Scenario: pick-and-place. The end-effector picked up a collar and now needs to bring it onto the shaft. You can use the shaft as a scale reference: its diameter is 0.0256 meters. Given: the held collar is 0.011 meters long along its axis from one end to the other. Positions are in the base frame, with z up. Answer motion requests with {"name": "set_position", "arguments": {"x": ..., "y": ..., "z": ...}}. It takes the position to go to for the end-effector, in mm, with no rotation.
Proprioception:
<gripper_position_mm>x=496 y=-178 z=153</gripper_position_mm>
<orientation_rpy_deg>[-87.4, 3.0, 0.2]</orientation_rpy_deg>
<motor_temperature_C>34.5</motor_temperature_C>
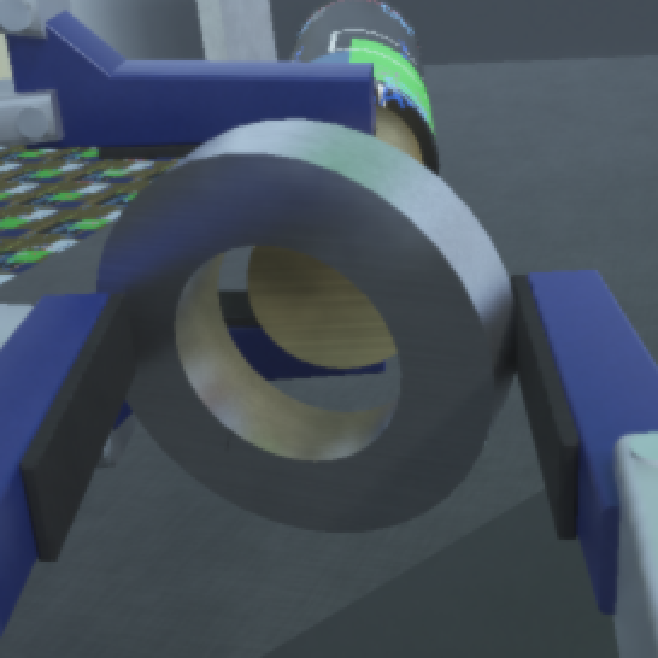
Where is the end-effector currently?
x=496 y=-178 z=153
